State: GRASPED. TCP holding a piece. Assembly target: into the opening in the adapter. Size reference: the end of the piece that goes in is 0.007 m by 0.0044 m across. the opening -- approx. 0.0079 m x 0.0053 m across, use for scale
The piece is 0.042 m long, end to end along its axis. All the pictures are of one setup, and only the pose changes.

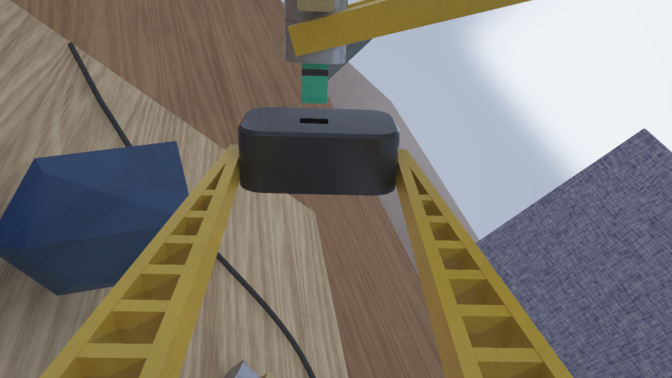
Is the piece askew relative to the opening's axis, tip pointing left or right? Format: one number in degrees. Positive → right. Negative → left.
0

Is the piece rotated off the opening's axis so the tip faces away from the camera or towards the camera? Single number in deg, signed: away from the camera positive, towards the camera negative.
0

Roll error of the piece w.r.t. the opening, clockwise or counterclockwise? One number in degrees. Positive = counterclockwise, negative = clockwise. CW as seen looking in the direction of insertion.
0

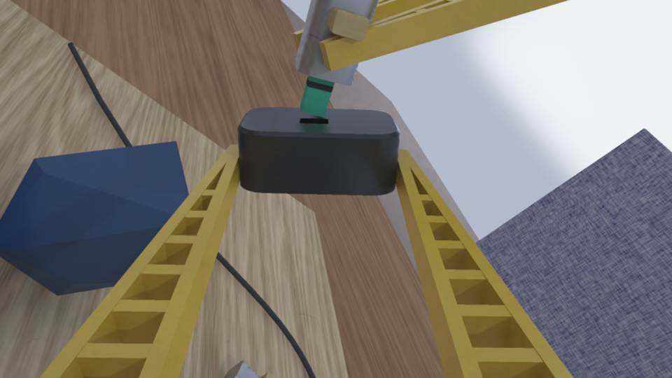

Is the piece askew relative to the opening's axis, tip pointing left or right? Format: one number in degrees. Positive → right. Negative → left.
-15

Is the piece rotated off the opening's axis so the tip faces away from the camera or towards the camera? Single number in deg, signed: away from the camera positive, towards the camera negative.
1

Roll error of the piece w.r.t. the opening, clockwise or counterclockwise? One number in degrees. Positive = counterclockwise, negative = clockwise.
9

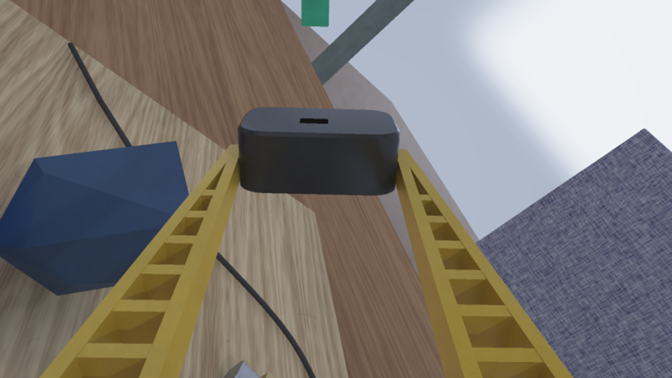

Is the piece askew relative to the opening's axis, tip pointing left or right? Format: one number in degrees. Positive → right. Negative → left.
0

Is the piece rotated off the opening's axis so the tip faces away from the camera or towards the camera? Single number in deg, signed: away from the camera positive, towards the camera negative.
0

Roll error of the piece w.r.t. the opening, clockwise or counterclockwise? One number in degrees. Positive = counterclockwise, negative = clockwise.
0

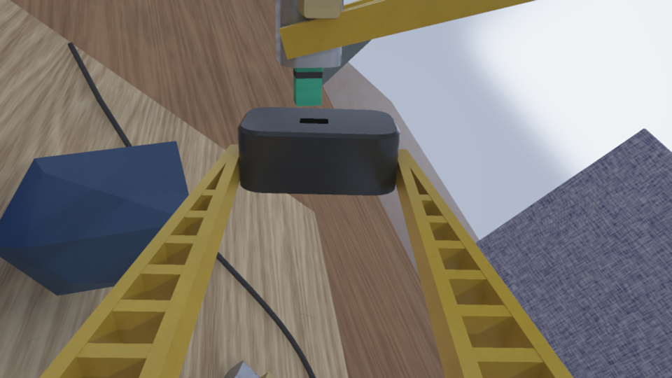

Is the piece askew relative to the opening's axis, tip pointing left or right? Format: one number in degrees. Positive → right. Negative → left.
0

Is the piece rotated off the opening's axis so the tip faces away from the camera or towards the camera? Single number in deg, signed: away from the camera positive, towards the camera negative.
4

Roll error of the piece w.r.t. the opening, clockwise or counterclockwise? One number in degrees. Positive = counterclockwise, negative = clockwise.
13
